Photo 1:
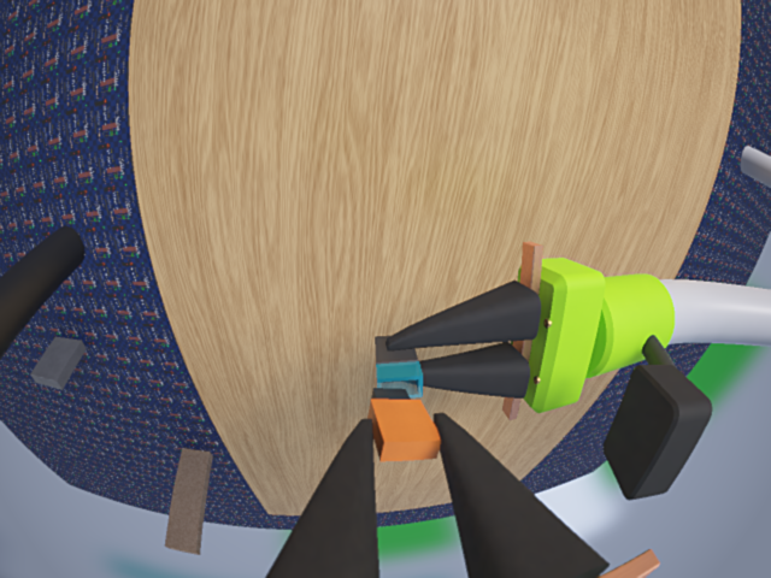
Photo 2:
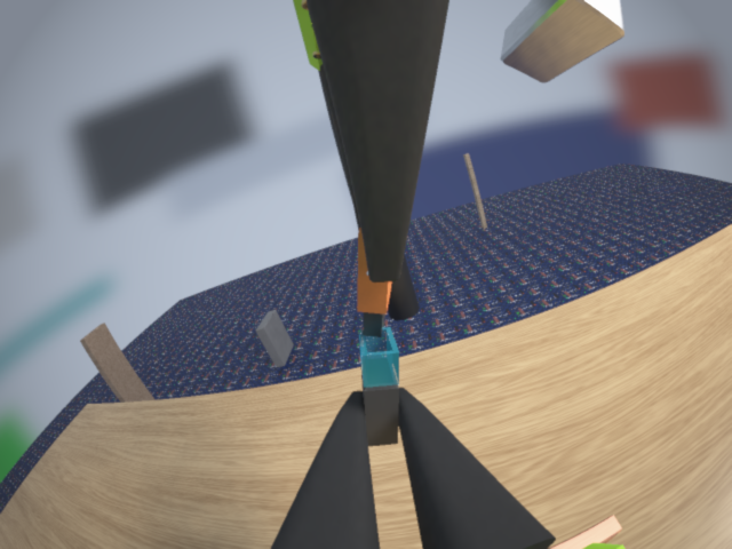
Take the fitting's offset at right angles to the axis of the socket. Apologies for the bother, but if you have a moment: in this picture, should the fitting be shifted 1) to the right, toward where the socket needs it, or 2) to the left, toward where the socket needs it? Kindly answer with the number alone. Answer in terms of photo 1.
1
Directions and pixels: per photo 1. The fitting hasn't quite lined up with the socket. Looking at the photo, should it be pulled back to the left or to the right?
It should be pulled back to the right.
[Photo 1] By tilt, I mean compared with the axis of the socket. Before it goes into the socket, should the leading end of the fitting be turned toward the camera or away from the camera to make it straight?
toward
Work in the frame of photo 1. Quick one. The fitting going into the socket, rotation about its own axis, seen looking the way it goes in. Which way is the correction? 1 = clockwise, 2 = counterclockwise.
2
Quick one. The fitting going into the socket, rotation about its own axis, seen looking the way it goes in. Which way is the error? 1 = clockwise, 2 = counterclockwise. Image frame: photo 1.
1
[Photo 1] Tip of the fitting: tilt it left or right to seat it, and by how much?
Right by 9°
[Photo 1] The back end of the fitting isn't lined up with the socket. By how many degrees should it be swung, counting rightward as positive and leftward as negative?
-9°
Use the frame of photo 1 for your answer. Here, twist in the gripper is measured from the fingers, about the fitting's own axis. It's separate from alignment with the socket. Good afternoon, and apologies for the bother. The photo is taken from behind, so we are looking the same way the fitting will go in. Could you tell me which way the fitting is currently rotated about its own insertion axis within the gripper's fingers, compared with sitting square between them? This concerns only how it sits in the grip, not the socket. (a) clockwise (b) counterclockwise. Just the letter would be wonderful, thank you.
a
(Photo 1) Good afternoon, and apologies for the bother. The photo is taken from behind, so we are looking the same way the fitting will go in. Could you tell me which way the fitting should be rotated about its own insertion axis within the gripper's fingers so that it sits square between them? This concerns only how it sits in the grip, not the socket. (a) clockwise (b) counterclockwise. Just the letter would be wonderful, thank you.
b
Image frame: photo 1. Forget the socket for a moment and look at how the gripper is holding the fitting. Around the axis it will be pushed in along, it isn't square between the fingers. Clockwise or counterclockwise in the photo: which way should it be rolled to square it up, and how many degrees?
counterclockwise, 12 degrees
